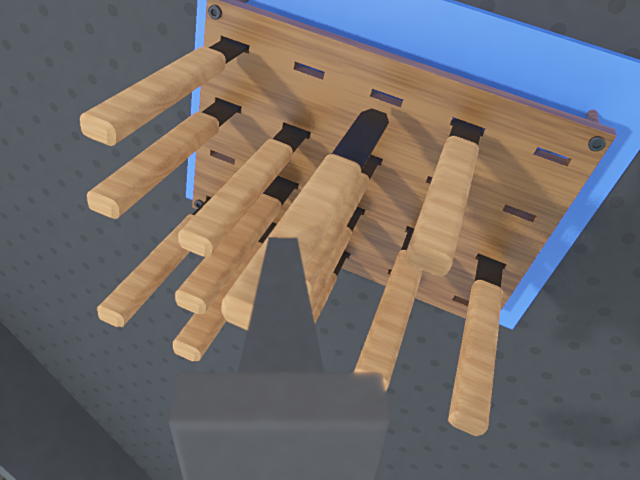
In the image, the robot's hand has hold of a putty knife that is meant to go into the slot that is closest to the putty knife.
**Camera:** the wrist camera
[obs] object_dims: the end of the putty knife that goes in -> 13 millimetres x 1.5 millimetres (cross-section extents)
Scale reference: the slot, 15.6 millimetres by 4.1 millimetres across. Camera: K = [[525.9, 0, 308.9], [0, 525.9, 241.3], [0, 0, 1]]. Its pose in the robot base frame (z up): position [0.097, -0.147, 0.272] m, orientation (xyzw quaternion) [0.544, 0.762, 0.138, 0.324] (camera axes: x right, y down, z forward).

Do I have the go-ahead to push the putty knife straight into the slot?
Yes. It's lined up and straight, so push it straight in.

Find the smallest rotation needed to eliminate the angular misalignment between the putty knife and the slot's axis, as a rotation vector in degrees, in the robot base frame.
[0, 0, 0]

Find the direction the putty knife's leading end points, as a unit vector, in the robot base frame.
[0.00, 0.00, -1.00]

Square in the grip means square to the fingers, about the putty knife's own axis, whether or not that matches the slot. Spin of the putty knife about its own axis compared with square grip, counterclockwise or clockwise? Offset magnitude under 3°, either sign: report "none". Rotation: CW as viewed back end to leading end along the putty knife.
clockwise

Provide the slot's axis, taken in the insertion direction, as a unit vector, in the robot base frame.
[0.00, 0.00, -1.00]

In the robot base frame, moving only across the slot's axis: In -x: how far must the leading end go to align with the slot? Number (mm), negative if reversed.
0.0
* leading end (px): (378,111)
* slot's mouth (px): (386,98)
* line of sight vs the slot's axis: 24.1°
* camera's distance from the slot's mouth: 26.0 cm
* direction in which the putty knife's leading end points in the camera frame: [0.34, -0.56, 0.75]
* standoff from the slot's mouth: 16.2 mm
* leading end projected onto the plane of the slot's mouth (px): (387,98)
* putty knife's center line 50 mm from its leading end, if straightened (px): (346,161)
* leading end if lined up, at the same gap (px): (377,111)
